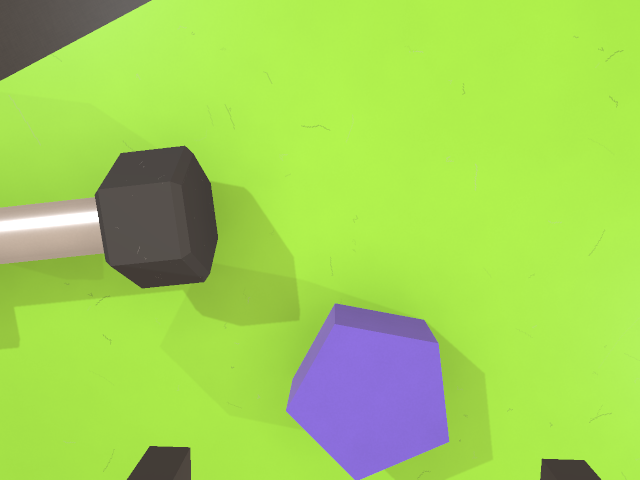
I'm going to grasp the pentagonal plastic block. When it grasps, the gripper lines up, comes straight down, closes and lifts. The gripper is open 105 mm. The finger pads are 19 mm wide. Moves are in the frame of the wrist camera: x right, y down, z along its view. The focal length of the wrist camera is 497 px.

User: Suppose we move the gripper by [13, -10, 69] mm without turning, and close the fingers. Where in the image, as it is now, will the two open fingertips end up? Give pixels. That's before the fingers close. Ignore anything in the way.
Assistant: [260, 379] and [497, 385]

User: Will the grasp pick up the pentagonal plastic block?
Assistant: Yes

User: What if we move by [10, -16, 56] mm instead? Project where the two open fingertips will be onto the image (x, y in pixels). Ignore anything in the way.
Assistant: [250, 373] and [502, 380]

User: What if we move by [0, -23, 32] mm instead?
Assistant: [214, 371] and [499, 379]

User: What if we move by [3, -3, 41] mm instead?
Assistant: [227, 416] and [499, 425]
